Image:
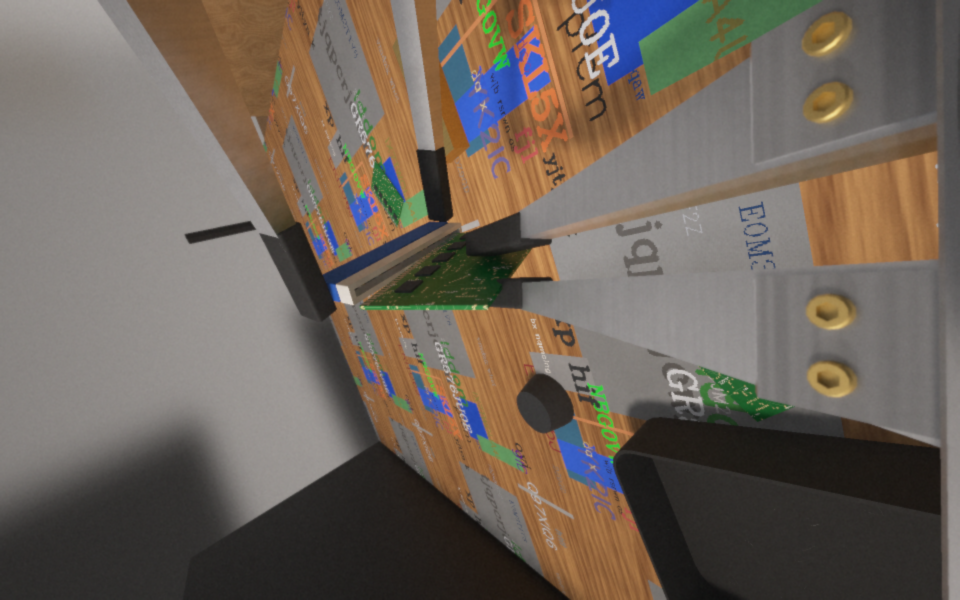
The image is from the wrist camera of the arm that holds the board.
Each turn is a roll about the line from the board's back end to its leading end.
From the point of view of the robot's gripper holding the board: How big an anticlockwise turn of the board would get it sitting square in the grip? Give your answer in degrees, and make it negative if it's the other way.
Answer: -27
